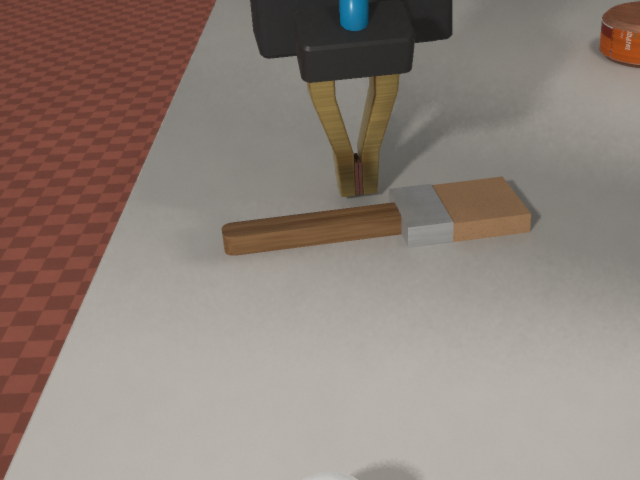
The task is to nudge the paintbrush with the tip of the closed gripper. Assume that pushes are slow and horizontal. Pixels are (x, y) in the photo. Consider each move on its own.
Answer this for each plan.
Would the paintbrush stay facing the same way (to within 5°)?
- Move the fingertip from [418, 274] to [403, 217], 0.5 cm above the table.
Yes
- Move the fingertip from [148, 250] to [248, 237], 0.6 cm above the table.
Yes
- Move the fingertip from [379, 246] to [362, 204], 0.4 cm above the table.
No
